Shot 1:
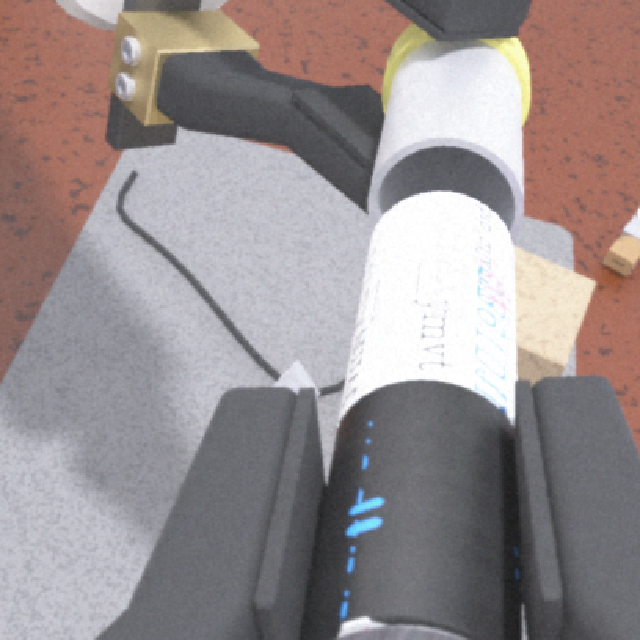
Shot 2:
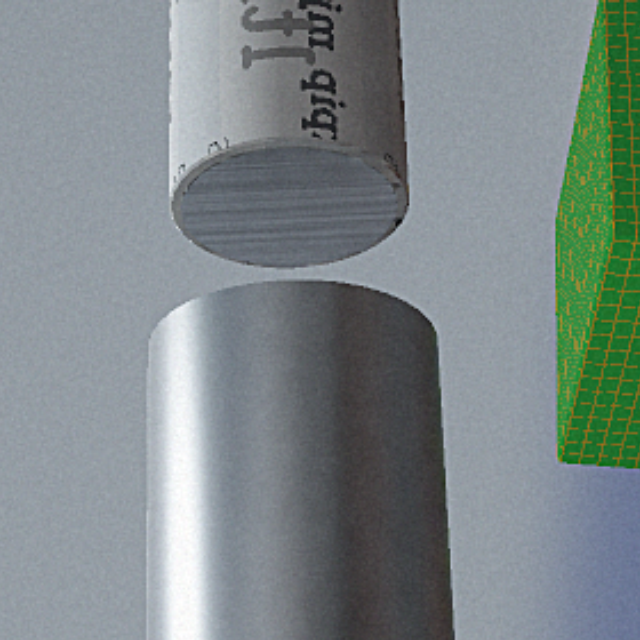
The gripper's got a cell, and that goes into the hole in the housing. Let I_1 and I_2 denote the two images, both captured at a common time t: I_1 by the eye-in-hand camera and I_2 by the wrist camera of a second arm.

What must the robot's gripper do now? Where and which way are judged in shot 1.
It's lined up and straight, so guide it straight in.

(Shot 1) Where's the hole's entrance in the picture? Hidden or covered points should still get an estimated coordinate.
(445, 209)

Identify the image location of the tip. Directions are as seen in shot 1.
(441, 254)

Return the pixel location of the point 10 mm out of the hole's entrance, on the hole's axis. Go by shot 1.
(442, 247)

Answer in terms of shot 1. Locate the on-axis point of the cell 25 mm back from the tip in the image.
(431, 376)

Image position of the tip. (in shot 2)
(289, 211)

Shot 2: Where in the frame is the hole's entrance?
(293, 350)

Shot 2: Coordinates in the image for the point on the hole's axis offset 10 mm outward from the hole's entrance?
(290, 231)

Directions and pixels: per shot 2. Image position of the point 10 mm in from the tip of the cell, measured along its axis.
(286, 99)

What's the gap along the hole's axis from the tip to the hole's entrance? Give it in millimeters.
11.7 mm

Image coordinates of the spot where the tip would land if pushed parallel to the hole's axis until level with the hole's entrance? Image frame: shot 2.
(292, 350)

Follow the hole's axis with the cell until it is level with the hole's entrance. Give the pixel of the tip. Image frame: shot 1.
(445, 208)
